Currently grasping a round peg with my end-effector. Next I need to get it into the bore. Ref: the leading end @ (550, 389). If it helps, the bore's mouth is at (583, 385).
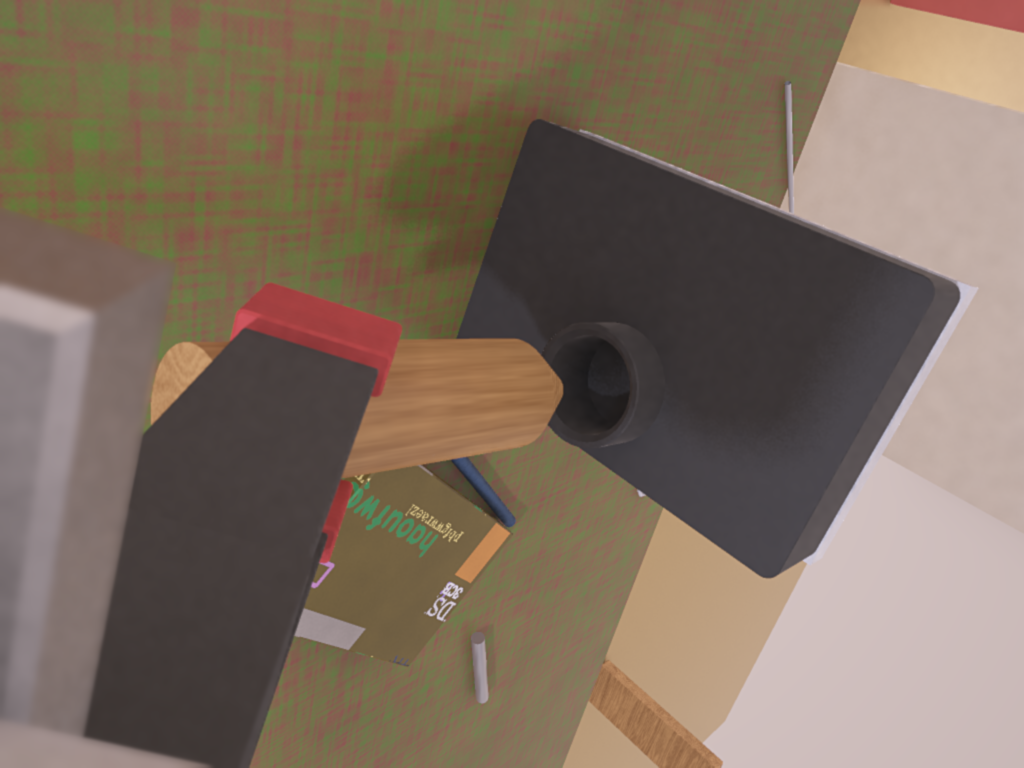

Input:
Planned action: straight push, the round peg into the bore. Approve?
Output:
Yes. It's lined up and straight, so guide it straight in.

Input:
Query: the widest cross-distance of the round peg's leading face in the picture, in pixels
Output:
31

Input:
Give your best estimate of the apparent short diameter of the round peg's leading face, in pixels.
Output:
25

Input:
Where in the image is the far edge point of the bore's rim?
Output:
(544, 389)

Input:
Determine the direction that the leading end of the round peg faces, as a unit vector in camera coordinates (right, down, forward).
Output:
[0.65, -0.05, 0.76]

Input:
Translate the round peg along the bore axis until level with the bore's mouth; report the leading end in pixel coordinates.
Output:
(582, 386)
